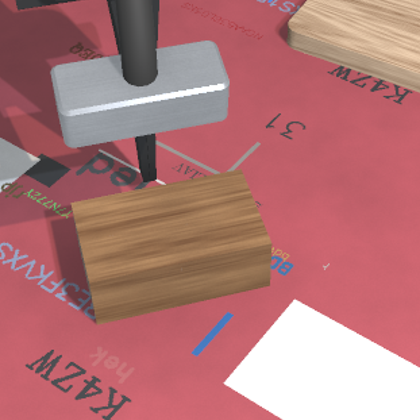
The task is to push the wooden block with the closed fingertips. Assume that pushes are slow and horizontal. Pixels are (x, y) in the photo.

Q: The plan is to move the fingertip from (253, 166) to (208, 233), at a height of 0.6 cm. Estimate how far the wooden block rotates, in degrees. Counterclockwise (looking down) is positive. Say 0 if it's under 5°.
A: -20
